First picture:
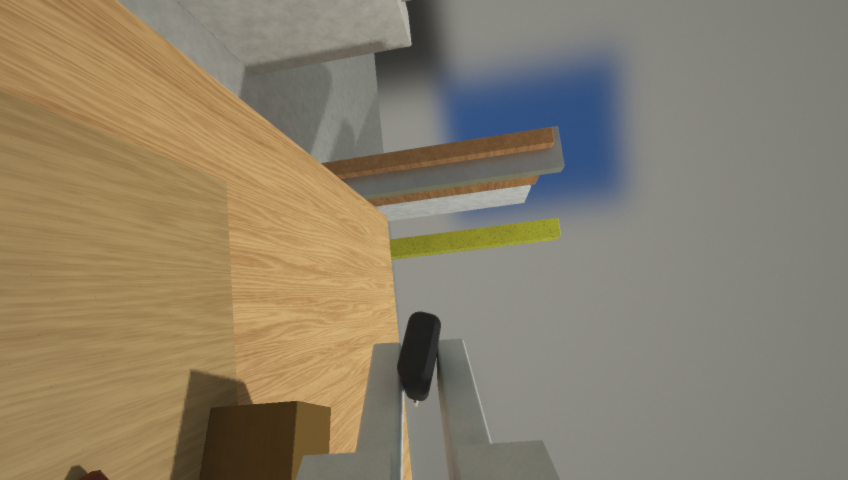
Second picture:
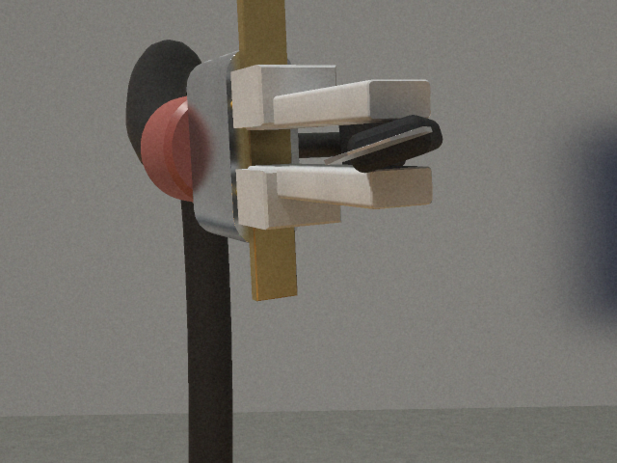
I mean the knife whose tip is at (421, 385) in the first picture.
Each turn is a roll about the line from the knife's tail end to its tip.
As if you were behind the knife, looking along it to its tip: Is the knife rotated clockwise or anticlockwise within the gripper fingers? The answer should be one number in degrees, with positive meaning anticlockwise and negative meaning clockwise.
-16
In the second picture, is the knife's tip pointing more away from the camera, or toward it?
toward
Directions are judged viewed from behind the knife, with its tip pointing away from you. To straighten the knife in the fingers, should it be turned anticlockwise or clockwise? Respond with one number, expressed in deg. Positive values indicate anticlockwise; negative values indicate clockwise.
16
